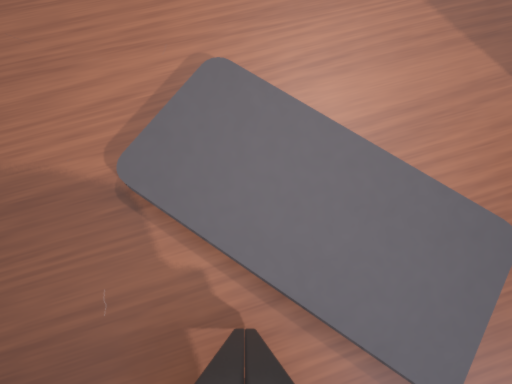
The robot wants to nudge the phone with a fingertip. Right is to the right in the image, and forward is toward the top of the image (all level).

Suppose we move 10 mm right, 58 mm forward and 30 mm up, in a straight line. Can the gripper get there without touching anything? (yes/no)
yes

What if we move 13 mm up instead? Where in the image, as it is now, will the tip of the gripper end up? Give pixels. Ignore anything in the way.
[244, 334]
